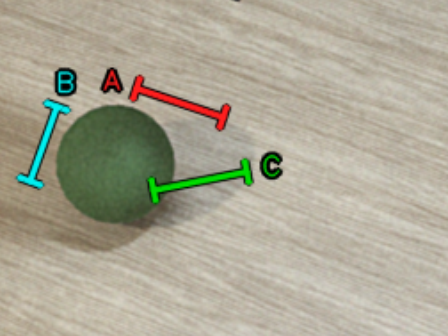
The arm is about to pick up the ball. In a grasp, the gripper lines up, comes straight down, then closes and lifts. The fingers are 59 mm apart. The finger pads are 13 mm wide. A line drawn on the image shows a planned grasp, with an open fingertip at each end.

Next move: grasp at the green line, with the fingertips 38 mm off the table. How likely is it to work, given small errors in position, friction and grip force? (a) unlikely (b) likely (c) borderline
a
